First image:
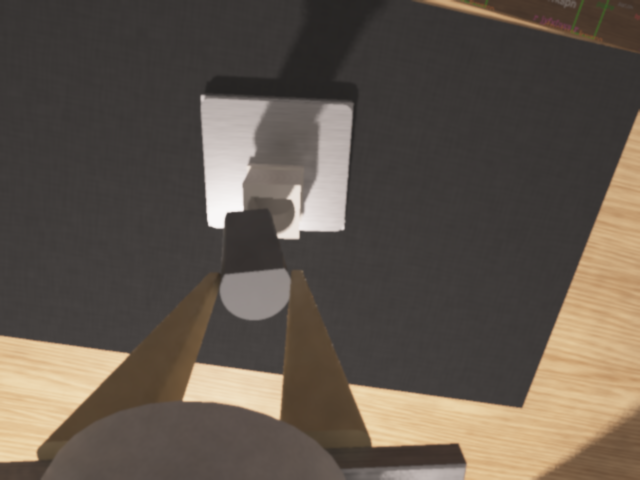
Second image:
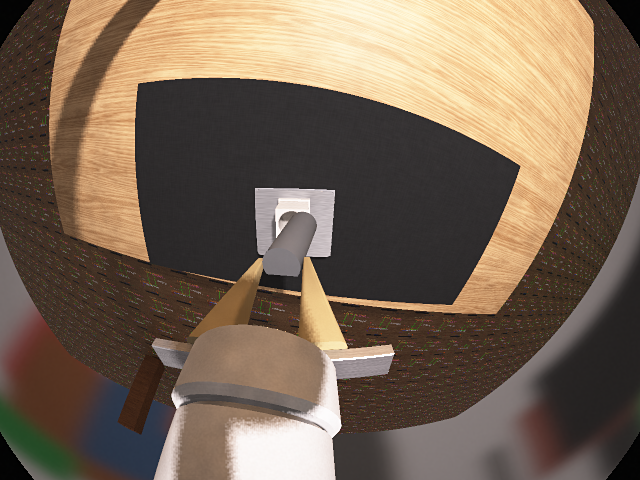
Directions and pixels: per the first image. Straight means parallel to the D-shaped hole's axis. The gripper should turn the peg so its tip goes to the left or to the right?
So the tip goes to the right.
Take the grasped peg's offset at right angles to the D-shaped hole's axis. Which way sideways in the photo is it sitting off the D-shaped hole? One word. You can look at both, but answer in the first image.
left
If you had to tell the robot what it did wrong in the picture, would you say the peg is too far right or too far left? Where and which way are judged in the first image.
I'd say it's too far left.
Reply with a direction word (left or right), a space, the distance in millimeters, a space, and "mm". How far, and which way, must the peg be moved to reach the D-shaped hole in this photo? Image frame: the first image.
right 11 mm
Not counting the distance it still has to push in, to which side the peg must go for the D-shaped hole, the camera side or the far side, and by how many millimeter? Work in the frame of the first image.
To the camera side, 7 mm.
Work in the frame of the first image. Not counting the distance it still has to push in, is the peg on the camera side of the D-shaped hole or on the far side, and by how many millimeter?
On the far side, 7 mm.
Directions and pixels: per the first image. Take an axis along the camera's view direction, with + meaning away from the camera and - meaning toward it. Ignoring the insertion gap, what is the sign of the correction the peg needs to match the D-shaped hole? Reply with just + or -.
-
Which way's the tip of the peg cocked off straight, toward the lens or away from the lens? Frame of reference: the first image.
Away
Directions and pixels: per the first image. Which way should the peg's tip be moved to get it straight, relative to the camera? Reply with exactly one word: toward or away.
toward
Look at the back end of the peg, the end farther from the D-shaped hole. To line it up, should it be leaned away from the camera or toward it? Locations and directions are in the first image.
Away
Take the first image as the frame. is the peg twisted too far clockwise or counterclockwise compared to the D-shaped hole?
counterclockwise
